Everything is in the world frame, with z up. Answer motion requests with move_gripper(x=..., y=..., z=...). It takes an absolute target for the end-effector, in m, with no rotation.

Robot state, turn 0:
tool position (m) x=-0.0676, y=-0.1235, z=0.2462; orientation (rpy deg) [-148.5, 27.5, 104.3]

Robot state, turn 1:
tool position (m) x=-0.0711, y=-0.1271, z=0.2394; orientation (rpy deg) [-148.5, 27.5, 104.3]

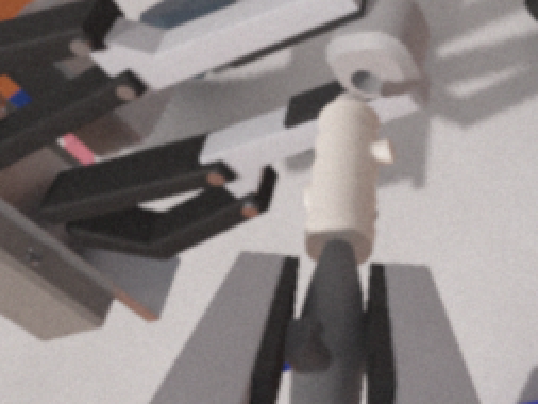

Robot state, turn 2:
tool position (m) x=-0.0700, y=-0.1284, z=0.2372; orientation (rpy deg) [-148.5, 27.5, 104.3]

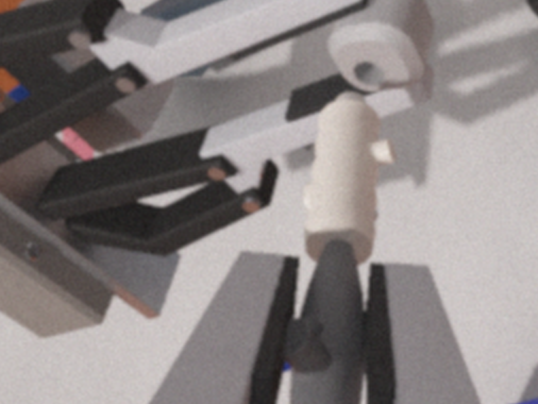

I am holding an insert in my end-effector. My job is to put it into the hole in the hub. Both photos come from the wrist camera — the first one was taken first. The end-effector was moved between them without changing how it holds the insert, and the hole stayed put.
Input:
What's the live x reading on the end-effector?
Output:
-0.0700 m
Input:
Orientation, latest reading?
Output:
[-148.5, 27.5, 104.3]
